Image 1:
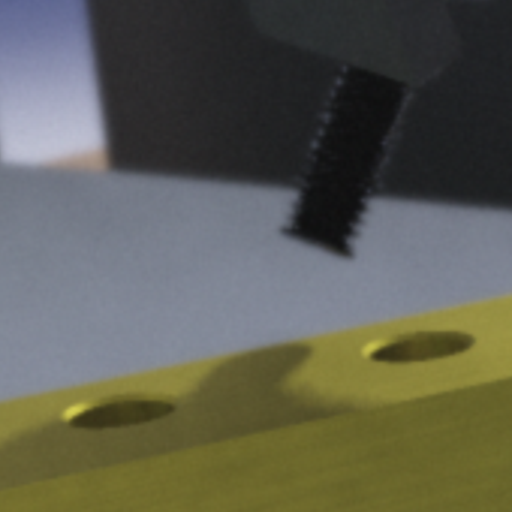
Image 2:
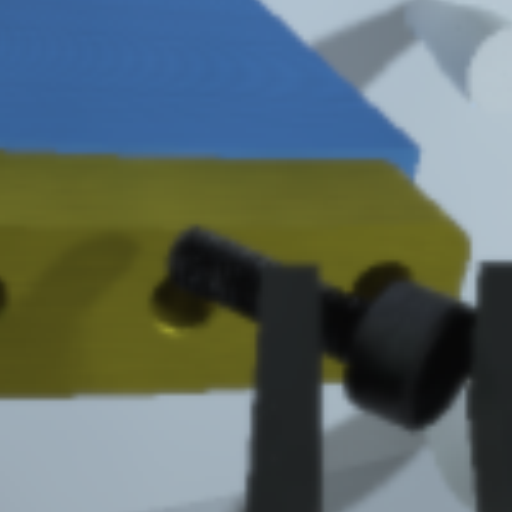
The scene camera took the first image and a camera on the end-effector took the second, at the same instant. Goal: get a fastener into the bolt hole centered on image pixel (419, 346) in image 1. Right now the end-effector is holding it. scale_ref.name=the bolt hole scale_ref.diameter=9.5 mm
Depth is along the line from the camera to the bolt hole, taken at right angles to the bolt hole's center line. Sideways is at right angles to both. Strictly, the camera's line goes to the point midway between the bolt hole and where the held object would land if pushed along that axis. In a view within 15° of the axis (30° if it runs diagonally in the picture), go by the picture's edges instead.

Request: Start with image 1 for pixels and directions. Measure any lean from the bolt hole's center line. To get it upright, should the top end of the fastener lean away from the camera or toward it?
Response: toward
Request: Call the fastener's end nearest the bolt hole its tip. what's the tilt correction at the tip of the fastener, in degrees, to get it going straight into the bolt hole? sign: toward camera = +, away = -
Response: -16°
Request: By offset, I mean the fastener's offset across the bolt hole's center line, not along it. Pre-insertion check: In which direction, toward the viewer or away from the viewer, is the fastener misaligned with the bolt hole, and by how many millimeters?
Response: Away from the viewer, 9.8 mm
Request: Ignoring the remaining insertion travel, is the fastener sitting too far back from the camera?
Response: Yes.
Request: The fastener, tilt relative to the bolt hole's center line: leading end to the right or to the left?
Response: left
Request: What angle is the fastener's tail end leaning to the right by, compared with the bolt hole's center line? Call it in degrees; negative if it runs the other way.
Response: 26
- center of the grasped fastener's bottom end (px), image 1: (315, 247)
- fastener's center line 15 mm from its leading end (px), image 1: (369, 98)
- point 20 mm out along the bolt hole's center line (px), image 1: (395, 131)
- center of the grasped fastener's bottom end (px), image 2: (186, 254)
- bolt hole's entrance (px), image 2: (186, 302)
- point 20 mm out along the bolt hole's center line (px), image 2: (239, 390)
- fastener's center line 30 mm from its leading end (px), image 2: (397, 350)
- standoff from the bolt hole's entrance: 8.1 mm
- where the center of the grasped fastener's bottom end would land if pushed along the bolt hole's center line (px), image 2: (167, 222)
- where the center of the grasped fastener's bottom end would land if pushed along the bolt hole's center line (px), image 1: (325, 330)
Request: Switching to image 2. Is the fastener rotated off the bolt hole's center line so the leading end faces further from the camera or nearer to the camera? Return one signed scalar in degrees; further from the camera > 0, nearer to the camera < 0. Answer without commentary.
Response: -14
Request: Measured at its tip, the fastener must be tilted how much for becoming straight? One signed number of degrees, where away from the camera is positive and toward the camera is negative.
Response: +14°
